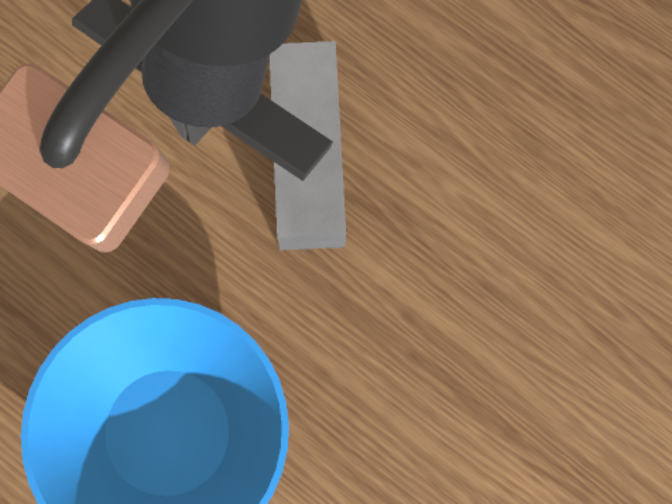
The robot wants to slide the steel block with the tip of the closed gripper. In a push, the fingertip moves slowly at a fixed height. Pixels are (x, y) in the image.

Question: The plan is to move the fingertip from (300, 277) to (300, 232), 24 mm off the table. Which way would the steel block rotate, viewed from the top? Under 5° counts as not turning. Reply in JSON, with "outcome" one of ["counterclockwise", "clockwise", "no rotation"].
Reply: {"outcome": "no rotation"}
